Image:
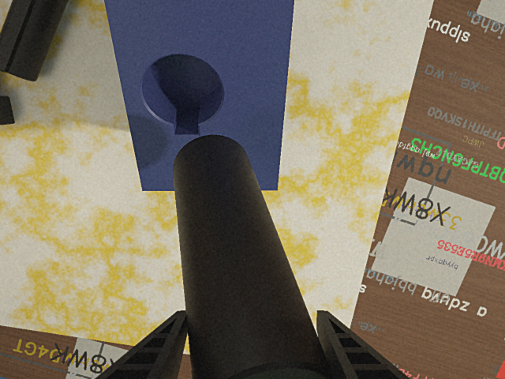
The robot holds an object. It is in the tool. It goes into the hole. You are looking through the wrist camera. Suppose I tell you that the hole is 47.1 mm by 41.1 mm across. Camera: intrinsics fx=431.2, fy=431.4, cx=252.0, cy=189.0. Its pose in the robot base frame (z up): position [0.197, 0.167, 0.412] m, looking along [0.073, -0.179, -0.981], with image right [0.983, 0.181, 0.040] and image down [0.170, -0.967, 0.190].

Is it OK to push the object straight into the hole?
No. Tilt the object's rear end 8° left and 10° to the far side, pivoting on its leading end. Shift the object 18.4 mm left and 19.2 mm to the near side. Then guide it straight in.

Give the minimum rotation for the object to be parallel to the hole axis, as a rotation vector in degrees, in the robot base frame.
[10, -6, -5]

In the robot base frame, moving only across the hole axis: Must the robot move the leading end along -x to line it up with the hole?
Yes

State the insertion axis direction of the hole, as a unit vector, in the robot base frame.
[-0.09, 0.52, -0.85]

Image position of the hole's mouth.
[182, 93]

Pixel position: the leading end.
[211, 168]

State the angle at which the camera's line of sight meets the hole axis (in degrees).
31

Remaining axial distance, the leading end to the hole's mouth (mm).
33.9 mm

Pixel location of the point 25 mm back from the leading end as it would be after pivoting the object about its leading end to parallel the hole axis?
[209, 203]

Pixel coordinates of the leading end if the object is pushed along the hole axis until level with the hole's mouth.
[213, 128]
